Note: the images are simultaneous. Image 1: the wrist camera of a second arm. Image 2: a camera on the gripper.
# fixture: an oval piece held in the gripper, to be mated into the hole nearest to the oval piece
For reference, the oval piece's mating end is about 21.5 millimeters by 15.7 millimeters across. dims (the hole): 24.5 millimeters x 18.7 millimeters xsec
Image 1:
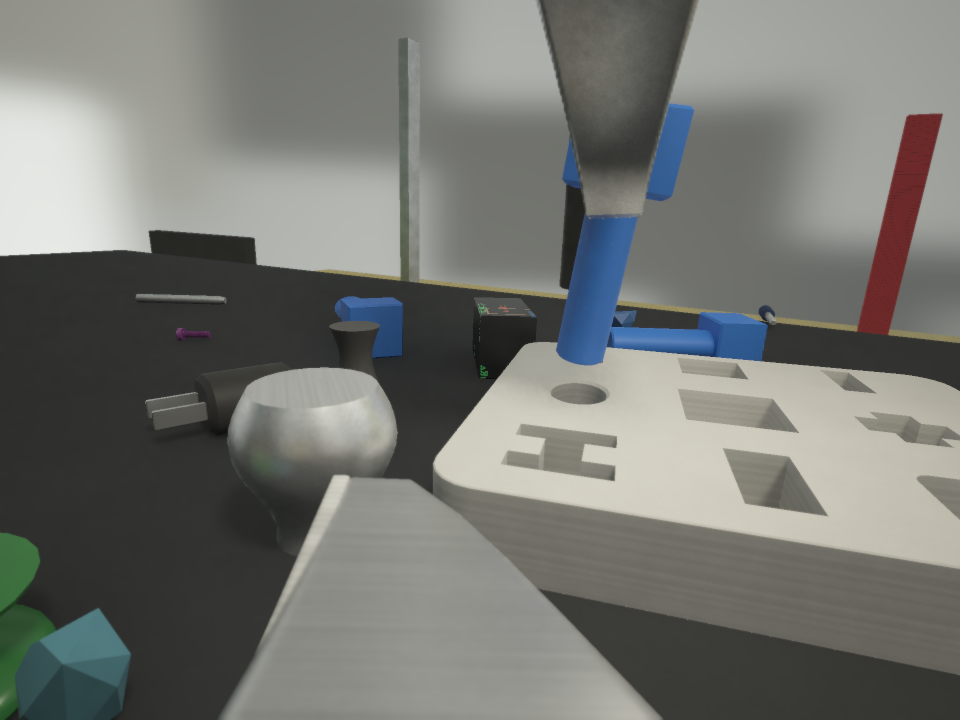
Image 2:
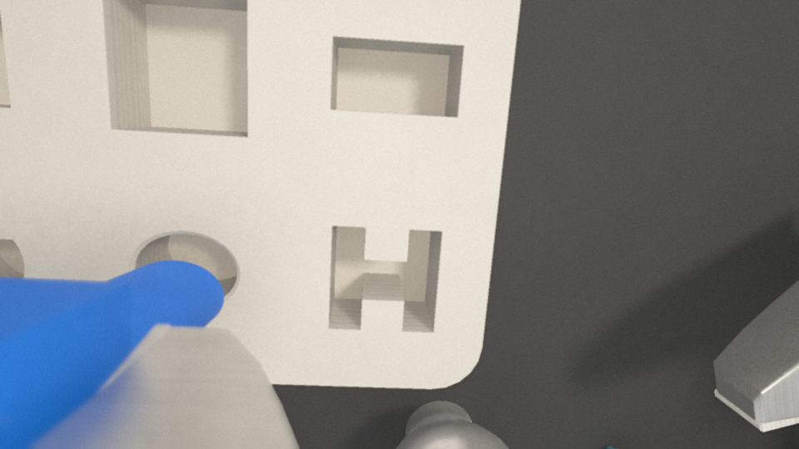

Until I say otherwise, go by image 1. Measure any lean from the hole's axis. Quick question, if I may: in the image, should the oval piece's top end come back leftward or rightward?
It should come back 7° leftward.

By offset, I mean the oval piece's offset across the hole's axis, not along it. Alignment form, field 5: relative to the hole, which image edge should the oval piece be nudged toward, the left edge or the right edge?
Right edge

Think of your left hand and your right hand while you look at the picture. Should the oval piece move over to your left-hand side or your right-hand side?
It should move over to the right-hand side.

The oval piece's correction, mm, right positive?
1 mm

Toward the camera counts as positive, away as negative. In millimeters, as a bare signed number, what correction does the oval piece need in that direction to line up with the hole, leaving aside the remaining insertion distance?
-3

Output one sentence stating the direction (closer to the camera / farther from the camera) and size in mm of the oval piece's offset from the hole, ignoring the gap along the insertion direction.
The oval piece is 3 mm closer to the camera.
